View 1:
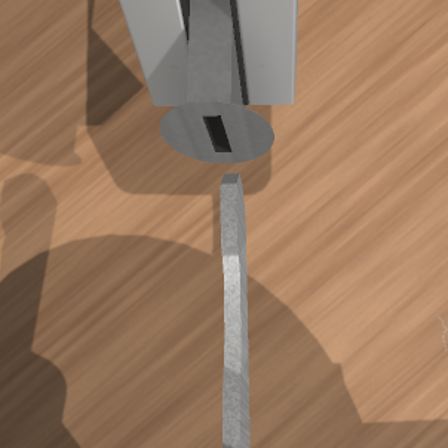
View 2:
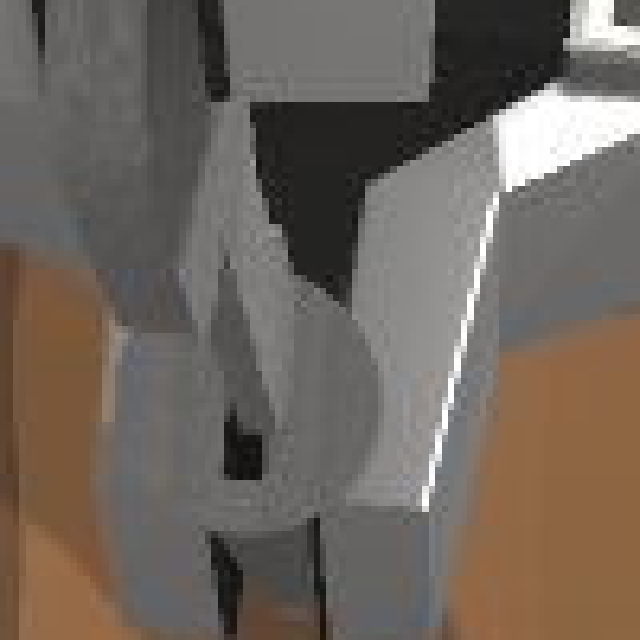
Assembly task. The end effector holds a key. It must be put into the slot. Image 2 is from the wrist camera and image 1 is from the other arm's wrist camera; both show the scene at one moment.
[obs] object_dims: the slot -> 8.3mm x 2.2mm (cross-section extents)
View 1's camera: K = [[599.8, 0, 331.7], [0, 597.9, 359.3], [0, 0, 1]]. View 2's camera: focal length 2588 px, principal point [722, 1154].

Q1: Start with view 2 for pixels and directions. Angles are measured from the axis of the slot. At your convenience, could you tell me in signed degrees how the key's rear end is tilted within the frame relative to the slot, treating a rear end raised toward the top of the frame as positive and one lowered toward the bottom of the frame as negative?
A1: +4°

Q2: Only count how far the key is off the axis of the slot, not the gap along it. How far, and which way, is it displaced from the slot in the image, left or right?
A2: 2.0 mm right

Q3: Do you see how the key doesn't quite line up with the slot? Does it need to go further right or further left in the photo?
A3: It needs to go further left.

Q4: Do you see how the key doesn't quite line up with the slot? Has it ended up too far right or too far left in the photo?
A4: It's ended up too far right.

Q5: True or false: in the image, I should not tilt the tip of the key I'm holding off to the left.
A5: True

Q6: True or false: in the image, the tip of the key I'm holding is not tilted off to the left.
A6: False

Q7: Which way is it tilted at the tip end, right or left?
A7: left
